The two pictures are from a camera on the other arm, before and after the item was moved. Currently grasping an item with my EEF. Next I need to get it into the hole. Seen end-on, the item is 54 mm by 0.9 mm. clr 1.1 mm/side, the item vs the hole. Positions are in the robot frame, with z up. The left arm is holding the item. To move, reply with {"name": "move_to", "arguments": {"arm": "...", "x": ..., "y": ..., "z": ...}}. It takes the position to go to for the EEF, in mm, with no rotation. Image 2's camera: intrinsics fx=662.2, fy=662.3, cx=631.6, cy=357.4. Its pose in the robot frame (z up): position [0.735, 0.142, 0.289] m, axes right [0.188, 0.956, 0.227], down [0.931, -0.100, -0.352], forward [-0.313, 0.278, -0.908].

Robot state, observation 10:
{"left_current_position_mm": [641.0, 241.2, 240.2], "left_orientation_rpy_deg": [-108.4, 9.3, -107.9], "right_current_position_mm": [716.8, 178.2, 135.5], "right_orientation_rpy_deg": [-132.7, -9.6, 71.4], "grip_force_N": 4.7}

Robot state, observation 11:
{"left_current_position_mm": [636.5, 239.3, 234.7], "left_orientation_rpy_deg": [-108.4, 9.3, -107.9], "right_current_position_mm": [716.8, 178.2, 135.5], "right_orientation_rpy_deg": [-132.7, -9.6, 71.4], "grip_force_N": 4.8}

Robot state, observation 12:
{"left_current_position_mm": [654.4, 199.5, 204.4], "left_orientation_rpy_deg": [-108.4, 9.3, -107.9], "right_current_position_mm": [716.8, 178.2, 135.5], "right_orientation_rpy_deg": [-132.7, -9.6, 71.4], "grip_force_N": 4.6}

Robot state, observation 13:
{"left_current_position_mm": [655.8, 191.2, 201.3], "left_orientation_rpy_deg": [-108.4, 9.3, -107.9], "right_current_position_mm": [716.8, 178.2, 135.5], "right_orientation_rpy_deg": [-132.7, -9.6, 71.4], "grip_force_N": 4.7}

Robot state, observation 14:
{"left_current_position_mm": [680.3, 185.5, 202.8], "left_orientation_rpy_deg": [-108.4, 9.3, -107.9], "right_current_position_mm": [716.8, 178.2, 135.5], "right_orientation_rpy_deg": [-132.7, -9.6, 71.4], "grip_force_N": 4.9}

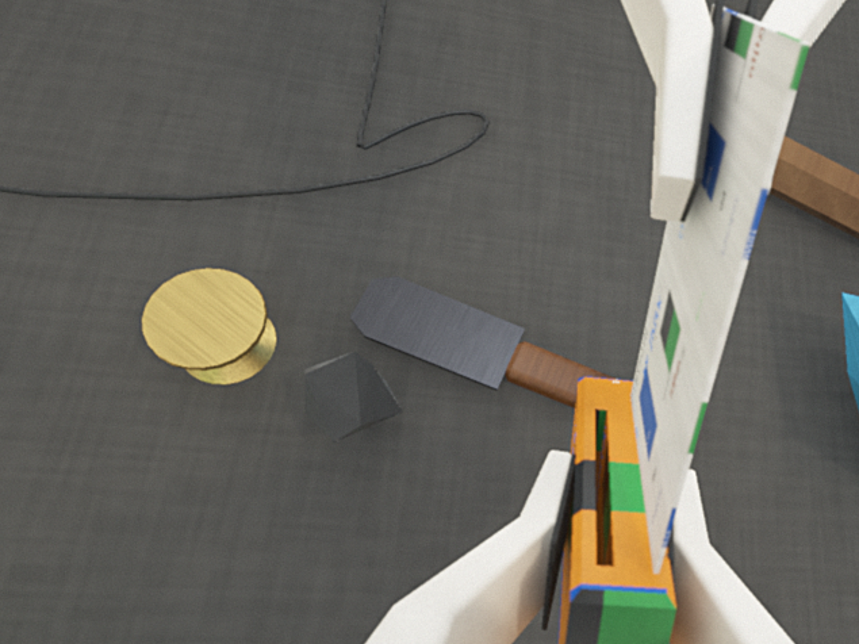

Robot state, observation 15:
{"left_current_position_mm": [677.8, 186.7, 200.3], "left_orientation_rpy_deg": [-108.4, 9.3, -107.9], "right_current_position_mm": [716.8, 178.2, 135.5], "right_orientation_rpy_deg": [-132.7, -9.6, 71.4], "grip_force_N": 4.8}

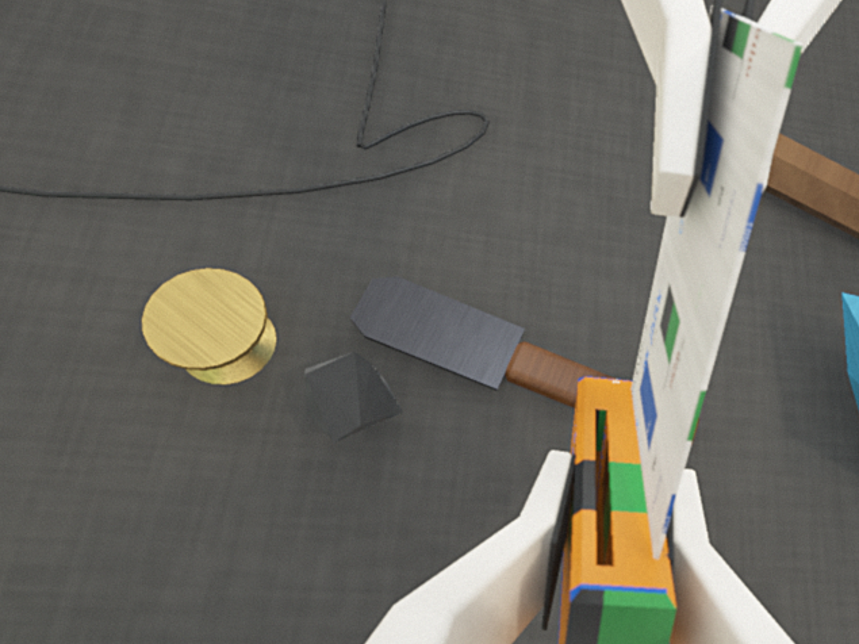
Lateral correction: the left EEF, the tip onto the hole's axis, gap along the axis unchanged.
{"name": "move_to", "arguments": {"arm": "left", "x": 675.8, "y": 178.8, "z": 199.5}}

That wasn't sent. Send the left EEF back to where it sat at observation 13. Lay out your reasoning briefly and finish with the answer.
Now at [677.8, 186.7, 200.3]
Move by [-22.0, 4.5, 1.0]
x: 677.8 - 22.0 = 655.8
y: 186.7 + 4.5 = 191.2
z: 200.3 + 1.0 = 201.3
Final answer: {"name": "move_to", "arguments": {"arm": "left", "x": 655.8, "y": 191.2, "z": 201.3}}

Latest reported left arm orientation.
[-108.4, 9.3, -107.9]

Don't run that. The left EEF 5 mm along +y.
{"name": "move_to", "arguments": {"arm": "left", "x": 677.8, "y": 191.7, "z": 200.3}}
